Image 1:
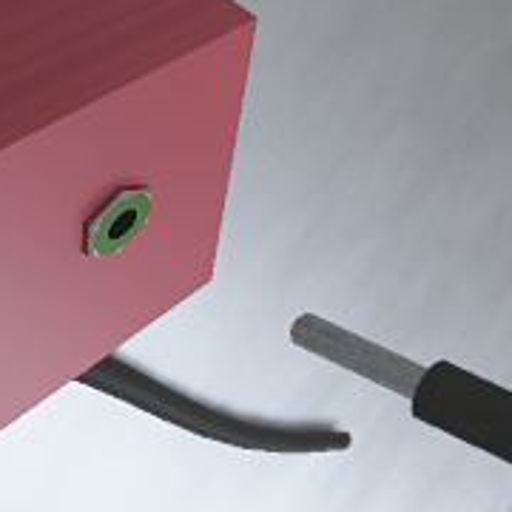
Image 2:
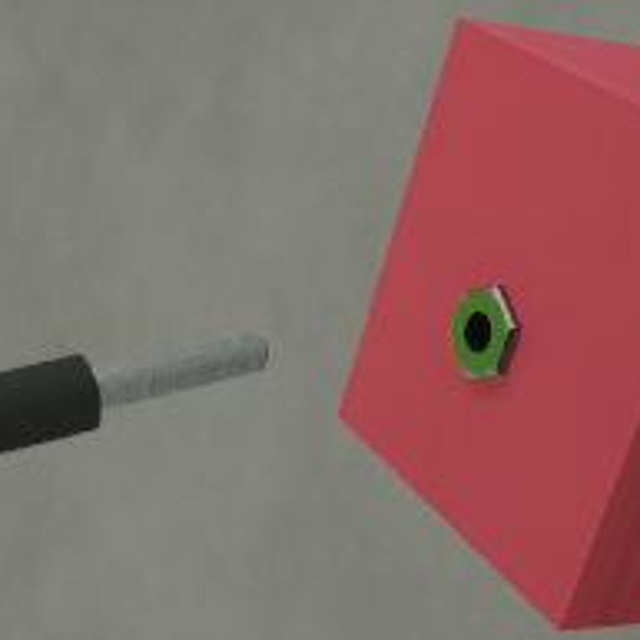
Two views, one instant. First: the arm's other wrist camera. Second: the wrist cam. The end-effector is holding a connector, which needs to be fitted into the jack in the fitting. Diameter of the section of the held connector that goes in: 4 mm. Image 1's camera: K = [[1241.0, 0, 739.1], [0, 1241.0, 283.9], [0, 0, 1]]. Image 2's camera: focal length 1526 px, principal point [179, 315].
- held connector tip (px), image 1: [298, 326]
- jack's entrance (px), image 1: [122, 224]
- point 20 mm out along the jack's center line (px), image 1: [260, 320]
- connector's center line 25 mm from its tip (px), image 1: [484, 414]
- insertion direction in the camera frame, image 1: [-0.82, -0.56, 0.06]
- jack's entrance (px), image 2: [478, 332]
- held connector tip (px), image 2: [262, 349]
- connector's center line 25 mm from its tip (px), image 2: [13, 409]
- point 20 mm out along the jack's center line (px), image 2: [313, 326]
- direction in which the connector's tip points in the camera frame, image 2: [0.91, -0.21, 0.36]
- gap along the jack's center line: 0.0246 m
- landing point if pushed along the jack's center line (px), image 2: [467, 354]
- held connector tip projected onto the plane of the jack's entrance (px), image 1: [127, 206]

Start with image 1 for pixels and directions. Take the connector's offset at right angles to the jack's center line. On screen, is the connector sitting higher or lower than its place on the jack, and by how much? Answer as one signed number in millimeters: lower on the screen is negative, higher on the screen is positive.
+2.0 mm

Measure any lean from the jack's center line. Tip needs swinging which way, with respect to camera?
Toward the camera.

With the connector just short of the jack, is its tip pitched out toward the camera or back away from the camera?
Back away from the camera

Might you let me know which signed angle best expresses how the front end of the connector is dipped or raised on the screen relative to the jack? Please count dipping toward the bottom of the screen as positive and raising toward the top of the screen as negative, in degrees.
+8°

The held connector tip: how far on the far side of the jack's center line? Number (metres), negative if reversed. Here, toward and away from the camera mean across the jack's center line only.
-0.0020

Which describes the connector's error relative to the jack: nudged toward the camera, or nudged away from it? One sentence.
It's nudged toward the camera.
